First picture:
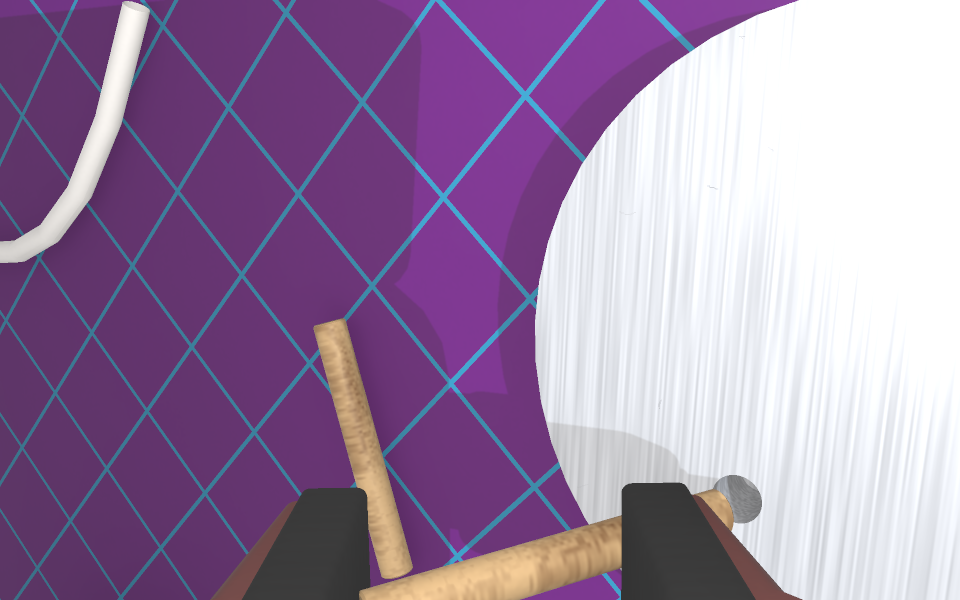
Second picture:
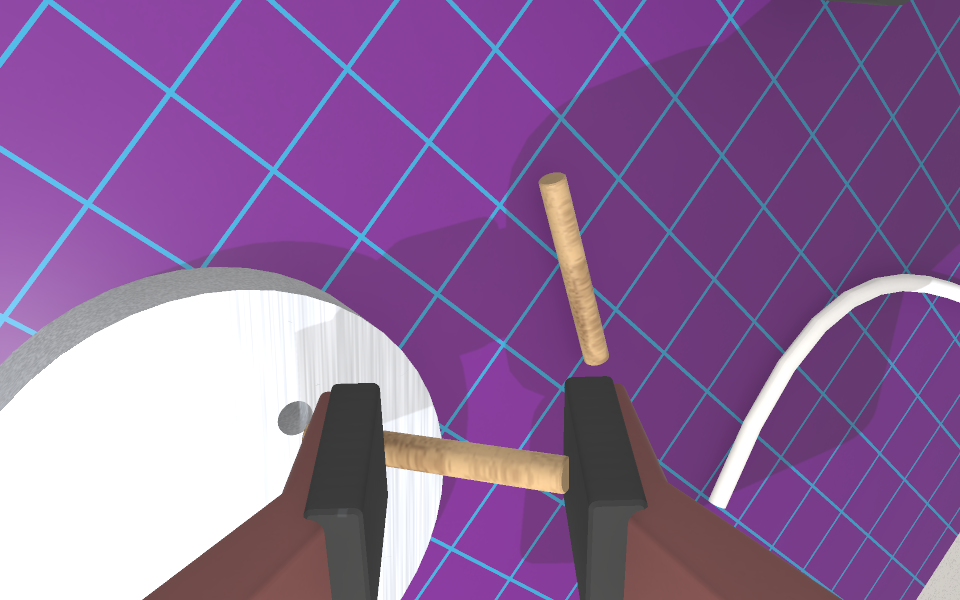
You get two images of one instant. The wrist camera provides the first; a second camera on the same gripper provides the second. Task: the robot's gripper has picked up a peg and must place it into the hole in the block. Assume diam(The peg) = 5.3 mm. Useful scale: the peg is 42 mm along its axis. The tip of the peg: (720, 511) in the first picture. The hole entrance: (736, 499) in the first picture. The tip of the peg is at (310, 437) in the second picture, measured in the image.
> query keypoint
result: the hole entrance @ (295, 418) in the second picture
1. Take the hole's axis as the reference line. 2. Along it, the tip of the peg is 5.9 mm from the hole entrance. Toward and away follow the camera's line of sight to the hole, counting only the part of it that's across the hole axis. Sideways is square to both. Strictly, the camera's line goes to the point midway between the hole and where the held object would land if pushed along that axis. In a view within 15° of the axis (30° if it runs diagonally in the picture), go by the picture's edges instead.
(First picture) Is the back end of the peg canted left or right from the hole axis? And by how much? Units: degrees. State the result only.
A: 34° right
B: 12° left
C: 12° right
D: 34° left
D
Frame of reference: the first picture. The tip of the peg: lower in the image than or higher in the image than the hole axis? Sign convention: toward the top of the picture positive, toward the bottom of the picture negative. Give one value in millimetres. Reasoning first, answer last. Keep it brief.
Tip at (720, 511), hole at (736, 499)
Gap along the axis ≈ 5.9 mm
Pushed straight in, it lands at (736, 493)
Its miss has a component of 5.5 px toward the top of the picture
Scale that way ≈ 7.9 px/mm
Offset = 5.5 / 7.9 = 0.7 mm
Final answer: +0.7
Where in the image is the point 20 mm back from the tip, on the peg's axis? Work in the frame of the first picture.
(565, 558)
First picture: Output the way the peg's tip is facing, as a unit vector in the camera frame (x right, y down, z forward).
[0.91, -0.16, 0.38]
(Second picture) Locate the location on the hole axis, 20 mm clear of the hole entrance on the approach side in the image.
(348, 473)
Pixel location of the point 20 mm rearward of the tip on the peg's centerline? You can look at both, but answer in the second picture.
(424, 454)
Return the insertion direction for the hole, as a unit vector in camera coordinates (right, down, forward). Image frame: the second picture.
[-0.54, -0.31, 0.78]
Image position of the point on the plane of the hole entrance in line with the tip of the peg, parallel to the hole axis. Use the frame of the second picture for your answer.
(295, 421)
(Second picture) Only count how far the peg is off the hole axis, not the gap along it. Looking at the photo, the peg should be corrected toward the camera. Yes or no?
Yes
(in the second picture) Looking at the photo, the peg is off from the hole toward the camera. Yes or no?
No
